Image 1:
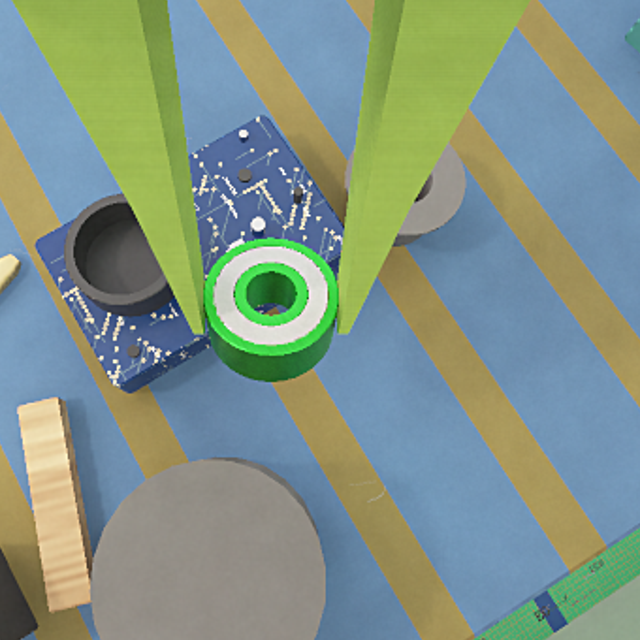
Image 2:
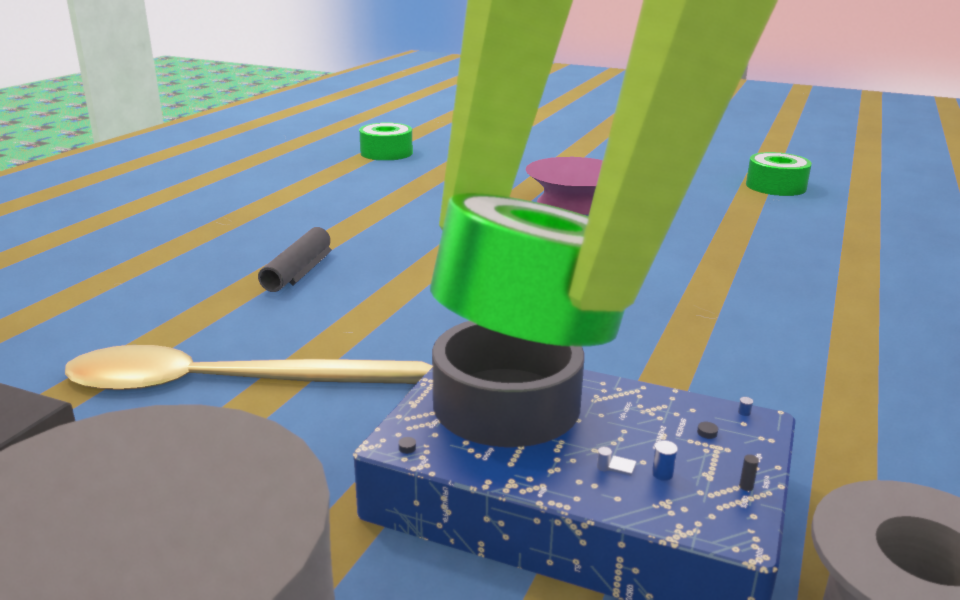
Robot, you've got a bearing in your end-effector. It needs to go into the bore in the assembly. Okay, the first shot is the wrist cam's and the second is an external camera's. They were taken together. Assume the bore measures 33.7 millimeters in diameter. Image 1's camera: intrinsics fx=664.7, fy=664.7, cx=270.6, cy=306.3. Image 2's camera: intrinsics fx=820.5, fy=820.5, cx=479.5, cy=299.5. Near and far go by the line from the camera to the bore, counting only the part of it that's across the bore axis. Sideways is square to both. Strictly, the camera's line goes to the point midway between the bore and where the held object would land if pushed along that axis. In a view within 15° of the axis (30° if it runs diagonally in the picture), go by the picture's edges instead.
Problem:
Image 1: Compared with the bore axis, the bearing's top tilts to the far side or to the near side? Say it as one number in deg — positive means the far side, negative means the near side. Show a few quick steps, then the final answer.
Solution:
If it were straight, the bearing would be seen about 13° from end-on
It's seen about 28° from end-on
Its top leans 28 - 13 = 15° to the far side, so its bottom points to the near side
So: +15
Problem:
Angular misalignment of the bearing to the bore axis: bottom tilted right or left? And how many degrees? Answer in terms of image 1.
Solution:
6° left
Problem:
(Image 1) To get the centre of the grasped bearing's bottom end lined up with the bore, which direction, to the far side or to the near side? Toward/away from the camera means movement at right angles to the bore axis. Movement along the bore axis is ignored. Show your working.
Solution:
Image 1: bottom at (270, 323), bore at (122, 247)
Image 2: bottom at (523, 307), bore at (508, 349)
Let g be the gap along the axis, d the offset away from image 1's camera, and s the offset to the right in image 1
s ≈ 31.9 mm
In image 1 it looks -36.8 mm out along the axis: 0.4 g + 0.9 d - 0.16 s = -36.8
In image 2 it looks 7.4 mm out along the axis: 0.87 g + 0.43 d - 0.23 s = 7.4
Solving: g = 44.0 mm, d = -54.8 mm
So: Far side
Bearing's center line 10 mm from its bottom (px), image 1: (271, 305)
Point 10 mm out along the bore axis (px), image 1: (116, 237)
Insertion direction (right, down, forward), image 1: [0.00, 0.25, 0.97]
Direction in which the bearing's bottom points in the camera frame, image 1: [0.00, 0.50, 0.87]
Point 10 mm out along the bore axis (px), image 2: (509, 316)
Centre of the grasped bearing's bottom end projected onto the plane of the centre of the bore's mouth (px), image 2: (515, 506)
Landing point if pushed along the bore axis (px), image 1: (271, 354)
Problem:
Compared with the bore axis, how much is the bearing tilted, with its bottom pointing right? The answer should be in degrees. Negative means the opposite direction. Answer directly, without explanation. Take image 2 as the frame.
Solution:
-12
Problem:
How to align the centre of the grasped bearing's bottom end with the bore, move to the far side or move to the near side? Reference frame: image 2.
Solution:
Far side
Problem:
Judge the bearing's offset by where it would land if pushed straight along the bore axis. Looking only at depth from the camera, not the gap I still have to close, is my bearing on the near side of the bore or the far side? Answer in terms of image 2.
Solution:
It's on the near side.
